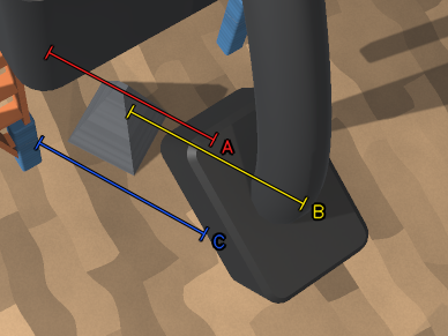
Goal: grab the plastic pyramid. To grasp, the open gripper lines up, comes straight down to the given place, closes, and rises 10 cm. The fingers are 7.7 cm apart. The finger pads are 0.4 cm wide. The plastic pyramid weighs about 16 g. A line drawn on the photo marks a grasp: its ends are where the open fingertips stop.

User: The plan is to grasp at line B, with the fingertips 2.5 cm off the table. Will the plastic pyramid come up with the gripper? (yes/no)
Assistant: no
